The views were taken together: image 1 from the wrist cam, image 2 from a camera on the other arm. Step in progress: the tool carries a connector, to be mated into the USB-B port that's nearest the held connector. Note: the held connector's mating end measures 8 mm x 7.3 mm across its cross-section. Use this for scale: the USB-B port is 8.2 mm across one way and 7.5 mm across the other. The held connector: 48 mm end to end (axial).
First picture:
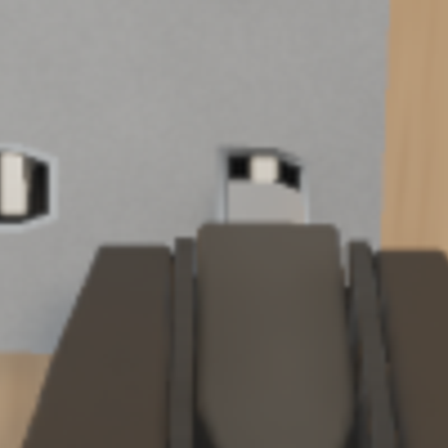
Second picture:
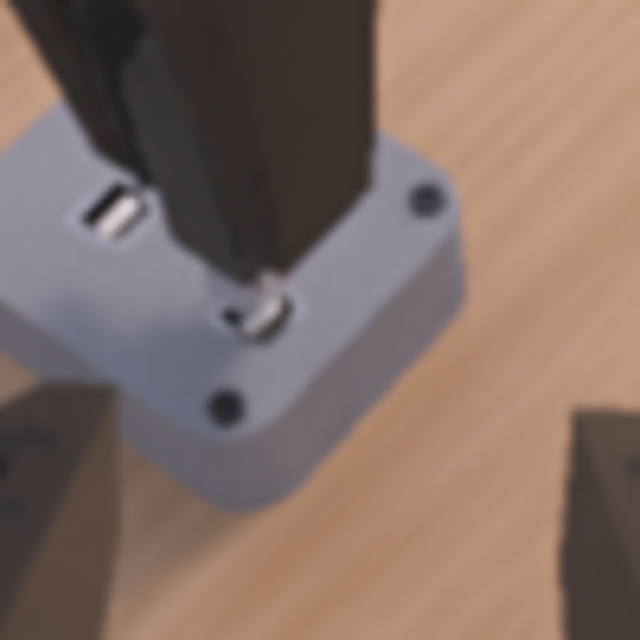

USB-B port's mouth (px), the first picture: (263, 191)
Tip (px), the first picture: (264, 216)
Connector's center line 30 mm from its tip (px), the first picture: (272, 381)
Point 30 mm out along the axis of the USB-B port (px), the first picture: (270, 348)
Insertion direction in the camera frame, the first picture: [0.04, -0.29, 0.96]
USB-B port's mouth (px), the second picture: (260, 310)
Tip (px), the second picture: (253, 288)
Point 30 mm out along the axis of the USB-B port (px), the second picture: (223, 171)
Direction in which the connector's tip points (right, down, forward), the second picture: [0.07, 0.51, 0.86]
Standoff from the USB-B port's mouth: 5.2 mm
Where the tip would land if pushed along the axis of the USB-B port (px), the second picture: (259, 311)
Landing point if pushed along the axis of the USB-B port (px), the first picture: (263, 192)
